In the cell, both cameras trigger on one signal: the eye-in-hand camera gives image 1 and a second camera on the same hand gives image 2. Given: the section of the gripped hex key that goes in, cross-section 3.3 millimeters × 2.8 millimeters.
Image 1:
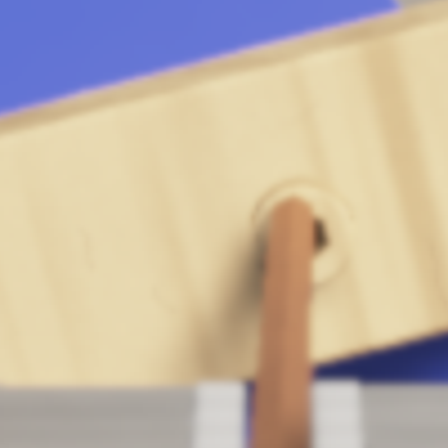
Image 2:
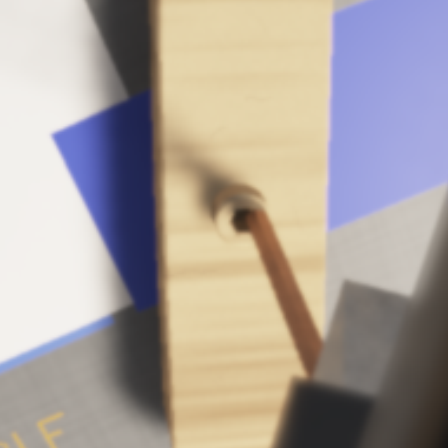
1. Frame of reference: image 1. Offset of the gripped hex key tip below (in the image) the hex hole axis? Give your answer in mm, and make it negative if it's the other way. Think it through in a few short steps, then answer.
Tip at [292, 215], hex hole at [302, 239]
Gap along the axis ≈ 0.2 mm
Pushed straight in, it lands at [292, 215]
Its miss has a component of 24.1 px toward the top of the picture
Scale that way ≈ 14.14 px/mm
Offset = 24.1 / 14.14 = 1.7 mm
Final answer: -1.7
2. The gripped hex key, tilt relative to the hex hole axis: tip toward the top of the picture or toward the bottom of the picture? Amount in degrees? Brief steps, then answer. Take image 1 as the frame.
Tip at [292, 215]
50 mm back along its center line: [282, 417]
If it were straight, that would be at [299, 413]
The difference has a component of 4.8 px toward the bottom of the picture
At about 19.75 px/mm, that's 4.8 / 19.75 = 0.2 mm
Its tail end leans asin(0.2 / 50) = 0° that way
Final answer: 0°
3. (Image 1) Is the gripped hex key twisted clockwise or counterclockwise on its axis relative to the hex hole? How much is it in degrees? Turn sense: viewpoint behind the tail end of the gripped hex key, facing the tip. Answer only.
15° clockwise
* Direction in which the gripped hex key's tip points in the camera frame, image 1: [0.02, -0.24, 0.97]
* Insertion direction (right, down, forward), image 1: [0.00, -0.23, 0.97]
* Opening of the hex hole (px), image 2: [243, 221]
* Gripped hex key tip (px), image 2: [257, 219]
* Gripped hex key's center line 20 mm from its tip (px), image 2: [283, 283]
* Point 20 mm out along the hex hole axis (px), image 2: [267, 288]
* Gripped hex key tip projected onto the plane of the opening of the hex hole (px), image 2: [257, 218]
